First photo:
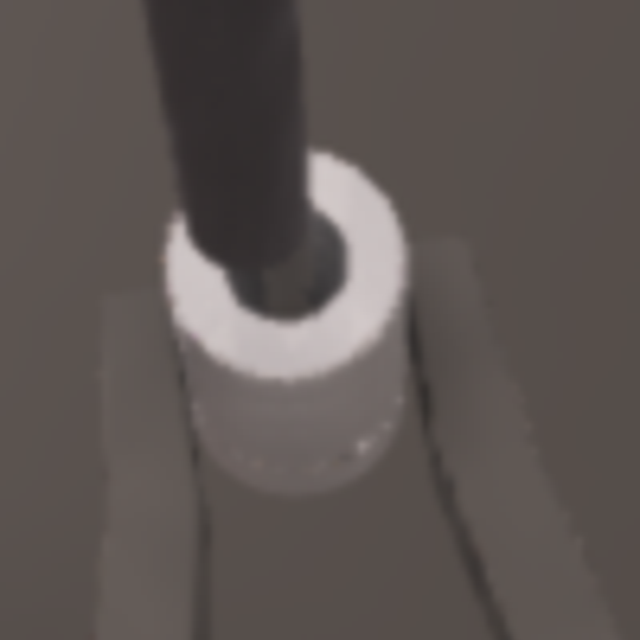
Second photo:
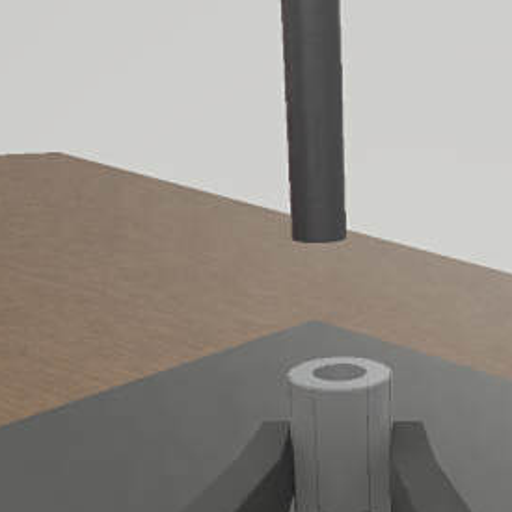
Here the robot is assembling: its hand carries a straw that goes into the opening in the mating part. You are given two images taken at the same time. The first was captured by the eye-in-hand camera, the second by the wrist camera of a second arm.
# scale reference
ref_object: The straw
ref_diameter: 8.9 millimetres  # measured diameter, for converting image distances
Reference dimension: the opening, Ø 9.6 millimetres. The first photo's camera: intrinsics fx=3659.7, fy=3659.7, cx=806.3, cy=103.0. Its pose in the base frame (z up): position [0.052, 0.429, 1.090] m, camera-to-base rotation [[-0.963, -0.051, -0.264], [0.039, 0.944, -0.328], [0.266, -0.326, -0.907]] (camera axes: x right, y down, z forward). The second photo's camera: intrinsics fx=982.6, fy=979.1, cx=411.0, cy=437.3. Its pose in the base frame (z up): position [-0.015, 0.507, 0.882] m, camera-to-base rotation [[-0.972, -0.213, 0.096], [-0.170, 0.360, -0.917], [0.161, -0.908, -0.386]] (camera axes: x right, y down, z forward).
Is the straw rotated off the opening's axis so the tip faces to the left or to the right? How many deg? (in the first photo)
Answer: 0°

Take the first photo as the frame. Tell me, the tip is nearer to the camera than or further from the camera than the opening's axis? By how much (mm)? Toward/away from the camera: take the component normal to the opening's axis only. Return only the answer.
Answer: 2.9 mm nearer

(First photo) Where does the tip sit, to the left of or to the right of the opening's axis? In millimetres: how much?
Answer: 2.4 mm left

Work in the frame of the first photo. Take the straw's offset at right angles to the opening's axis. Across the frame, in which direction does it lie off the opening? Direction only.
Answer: left

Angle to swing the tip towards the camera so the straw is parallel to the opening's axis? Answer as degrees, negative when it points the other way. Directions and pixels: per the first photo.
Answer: 0
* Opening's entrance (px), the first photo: [286, 261]
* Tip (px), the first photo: [247, 210]
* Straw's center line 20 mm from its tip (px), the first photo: [236, 121]
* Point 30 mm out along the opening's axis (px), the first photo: [274, 140]
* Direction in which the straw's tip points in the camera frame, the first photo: [-0.11, 0.31, 0.94]
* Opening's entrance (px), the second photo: [339, 372]
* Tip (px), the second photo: [319, 237]
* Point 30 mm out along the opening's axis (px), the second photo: [334, 198]
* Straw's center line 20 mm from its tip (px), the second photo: [314, 109]
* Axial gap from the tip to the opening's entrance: 24.1 mm
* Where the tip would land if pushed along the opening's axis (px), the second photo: [324, 377]
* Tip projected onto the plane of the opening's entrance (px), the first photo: [258, 302]

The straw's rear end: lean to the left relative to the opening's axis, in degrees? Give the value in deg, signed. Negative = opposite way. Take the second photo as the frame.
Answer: 0
